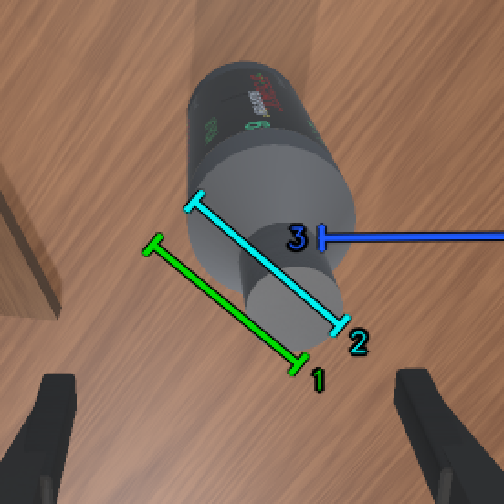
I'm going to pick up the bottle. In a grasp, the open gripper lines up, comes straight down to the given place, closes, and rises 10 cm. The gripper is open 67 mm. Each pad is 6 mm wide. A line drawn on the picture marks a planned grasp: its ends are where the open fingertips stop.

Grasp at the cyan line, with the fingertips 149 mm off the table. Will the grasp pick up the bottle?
Yes
